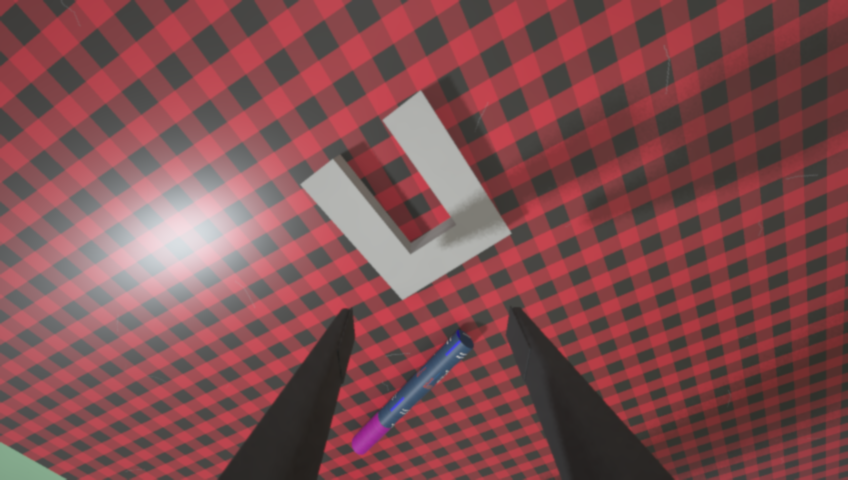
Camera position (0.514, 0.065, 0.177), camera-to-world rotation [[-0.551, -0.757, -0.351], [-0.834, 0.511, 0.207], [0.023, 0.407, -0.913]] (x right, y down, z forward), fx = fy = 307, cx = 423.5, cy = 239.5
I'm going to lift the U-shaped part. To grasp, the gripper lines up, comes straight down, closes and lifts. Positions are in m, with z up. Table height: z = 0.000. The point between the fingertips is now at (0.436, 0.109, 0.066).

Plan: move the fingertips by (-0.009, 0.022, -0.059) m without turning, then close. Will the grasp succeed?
No

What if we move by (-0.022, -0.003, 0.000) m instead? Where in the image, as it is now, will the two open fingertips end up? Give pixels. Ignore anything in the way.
(388, 349) and (534, 348)

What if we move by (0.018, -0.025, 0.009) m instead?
(372, 276) and (551, 275)

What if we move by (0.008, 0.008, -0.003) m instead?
(330, 314) and (482, 313)

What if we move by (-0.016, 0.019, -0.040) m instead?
(358, 310) and (473, 309)

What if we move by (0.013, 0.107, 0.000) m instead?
(169, 401) and (307, 399)

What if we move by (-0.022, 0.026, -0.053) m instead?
(359, 310) and (465, 309)

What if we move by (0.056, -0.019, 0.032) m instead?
(260, 231) and (509, 231)

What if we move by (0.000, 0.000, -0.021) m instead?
(361, 294) and (496, 293)
